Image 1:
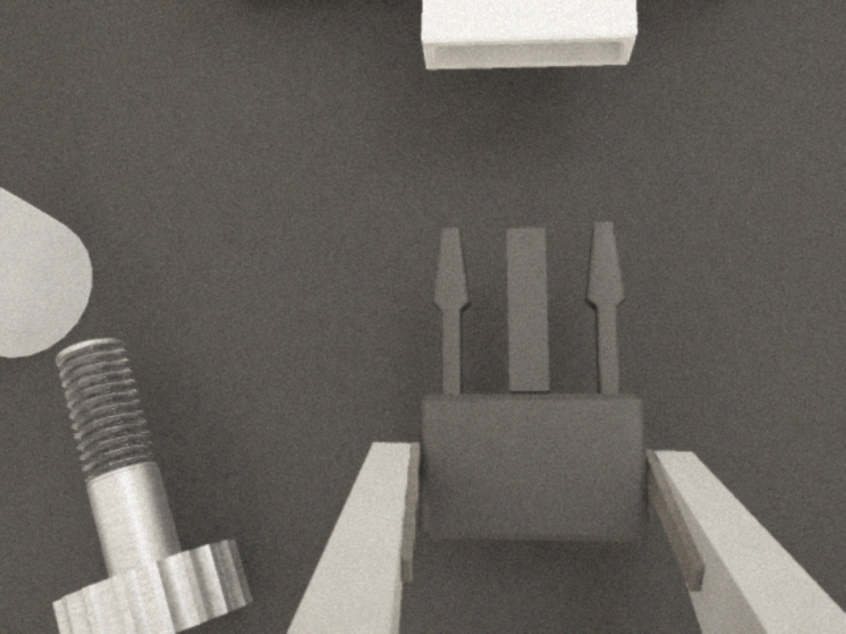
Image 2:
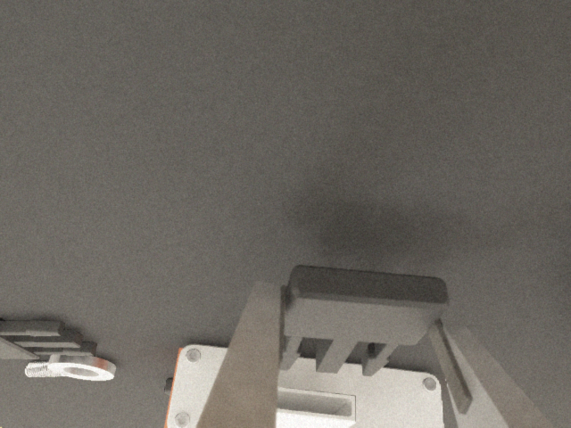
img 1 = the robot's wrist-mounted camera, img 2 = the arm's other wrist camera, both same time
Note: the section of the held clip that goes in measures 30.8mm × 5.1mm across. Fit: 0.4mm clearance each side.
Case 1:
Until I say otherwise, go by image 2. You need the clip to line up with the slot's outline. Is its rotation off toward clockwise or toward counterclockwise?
It's off toward counterclockwise.
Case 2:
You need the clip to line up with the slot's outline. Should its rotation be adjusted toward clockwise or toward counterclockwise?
It should be adjusted toward clockwise.
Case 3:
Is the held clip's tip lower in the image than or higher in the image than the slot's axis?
Higher
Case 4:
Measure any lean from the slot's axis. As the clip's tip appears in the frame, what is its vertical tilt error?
Tip tilted down
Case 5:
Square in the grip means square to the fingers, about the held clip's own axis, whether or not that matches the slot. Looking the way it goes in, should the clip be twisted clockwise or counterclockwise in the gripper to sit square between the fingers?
It should be twisted clockwise in the gripper.
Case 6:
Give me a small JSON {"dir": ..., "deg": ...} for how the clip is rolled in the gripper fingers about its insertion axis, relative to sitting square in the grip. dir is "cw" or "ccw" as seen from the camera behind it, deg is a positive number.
{"dir": "ccw", "deg": 7}
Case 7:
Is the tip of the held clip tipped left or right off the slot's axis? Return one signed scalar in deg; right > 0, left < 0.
1
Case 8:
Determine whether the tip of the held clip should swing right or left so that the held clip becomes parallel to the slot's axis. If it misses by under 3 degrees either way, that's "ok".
ok
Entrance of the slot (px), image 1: x=526, y=53
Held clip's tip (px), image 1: x=525, y=229
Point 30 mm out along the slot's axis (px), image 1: x=526, y=222
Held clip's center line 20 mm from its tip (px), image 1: x=528, y=349
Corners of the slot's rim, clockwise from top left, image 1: x=431, y=46, x=625, y=41, x=620, y=61, x=434, y=65
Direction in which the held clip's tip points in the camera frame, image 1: [0.00, -0.99, 0.15]
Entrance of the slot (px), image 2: x=306, y=402
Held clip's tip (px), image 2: x=325, y=364
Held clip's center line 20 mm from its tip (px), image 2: x=341, y=338
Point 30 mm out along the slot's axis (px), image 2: x=325, y=381
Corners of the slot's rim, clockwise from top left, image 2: x=260, y=388, x=351, y=399, x=351, y=417, x=258, y=406
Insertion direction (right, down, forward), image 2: [-0.16, 0.51, 0.85]
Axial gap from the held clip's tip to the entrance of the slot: 0.0293 m
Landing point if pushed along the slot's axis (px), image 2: x=306, y=387
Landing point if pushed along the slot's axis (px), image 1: x=525, y=70
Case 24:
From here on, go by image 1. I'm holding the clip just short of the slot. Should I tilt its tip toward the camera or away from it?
Away from the camera.
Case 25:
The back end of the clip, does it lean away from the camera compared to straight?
Yes
